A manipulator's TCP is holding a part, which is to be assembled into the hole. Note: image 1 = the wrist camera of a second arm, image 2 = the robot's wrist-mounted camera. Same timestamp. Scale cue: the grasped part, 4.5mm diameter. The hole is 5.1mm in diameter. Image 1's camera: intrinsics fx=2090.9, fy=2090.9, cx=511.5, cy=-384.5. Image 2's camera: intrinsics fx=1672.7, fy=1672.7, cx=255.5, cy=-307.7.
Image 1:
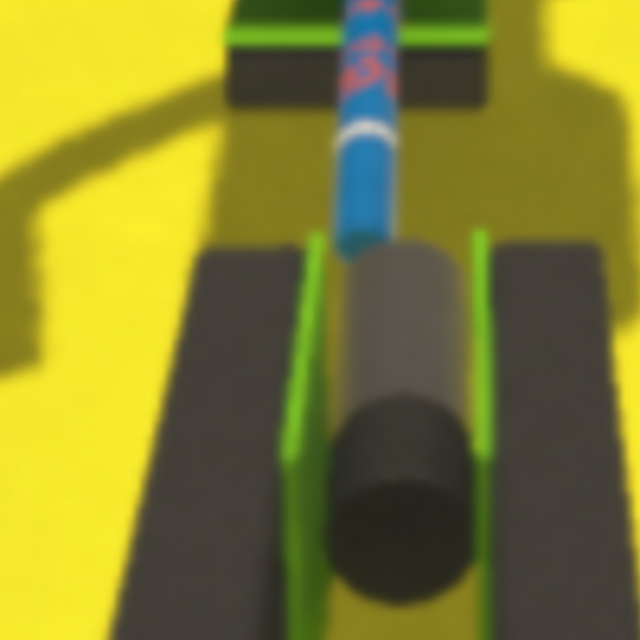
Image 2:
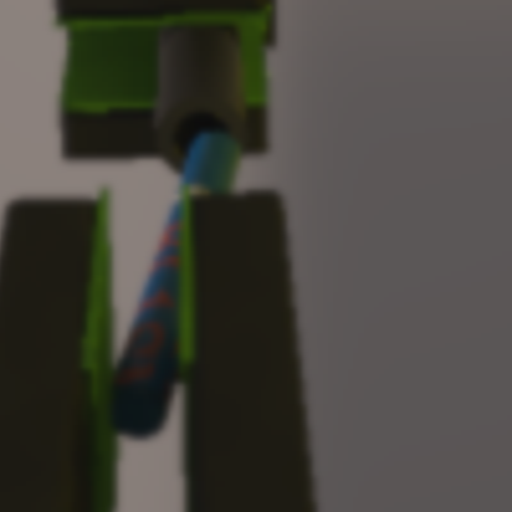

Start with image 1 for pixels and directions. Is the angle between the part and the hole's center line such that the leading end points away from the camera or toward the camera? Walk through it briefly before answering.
Leading end at (363, 249)
20 mm back along its center line: (369, 75)
If it were straight, that would be at (368, 112)
The difference has a component of 39.3 px toward the camera
At about 11.49 px/mm, that's 39.3 / 11.49 = 3.4 mm
Its back end leans asin(3.4 / 20) = 10° that way, so its leading end points away from the camera
So: away

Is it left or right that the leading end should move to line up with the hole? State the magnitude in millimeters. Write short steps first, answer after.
Leading end at (363, 249), hole at (402, 297)
Gap along the axis ≈ 8.3 mm
Pushed straight in, it lands at (360, 317)
Its miss has a component of 41.7 px left
Scale that way ≈ 15.08 px/mm
Offset = 41.7 / 15.08 = 2.8 mm
So: 2.8 mm right

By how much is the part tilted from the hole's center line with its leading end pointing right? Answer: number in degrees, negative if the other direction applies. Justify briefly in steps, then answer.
Leading end at (363, 249)
20 mm back along its center line: (369, 75)
If it were straight, that would be at (368, 112)
The difference has a component of 0.5 px right
At about 12.64 px/mm, that's 0.5 / 12.64 = 0.0 mm
Its back end leans asin(0.0 / 20) = 0° that way
So: 0

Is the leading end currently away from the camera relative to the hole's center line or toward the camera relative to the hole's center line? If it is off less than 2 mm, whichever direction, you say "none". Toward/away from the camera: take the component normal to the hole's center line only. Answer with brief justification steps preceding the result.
Image 1: leading end at (363, 249), hole at (402, 297)
Image 2: leading end at (217, 152), hole at (201, 138)
Let g be the gap along the axis, d the offset away from image 1's camera, and s the offset to the right in image 1
s ≈ -2.8 mm
In image 1 it looks 3.2 mm out along the axis: 0.54 g - 0.84 d - 0.01 s = 3.2
In image 2 it looks 1.4 mm across the axis (right is positive): 1.0 d + 0.04 s = 1.4
Solving: g = 8.2 mm, d = 1.5 mm
So: none
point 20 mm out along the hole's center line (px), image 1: (403, 147)
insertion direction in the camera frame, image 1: [0.05, 0.25, -0.97]
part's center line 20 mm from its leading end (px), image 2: (177, 278)
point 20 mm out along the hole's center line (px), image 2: (203, 252)
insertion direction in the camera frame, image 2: [-0.04, -0.21, 0.98]
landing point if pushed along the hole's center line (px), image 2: (215, 110)

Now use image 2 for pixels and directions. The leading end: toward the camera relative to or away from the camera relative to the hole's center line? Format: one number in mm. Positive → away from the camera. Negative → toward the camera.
-2.8

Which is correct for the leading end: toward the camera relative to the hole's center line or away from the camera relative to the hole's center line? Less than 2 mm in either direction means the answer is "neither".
toward
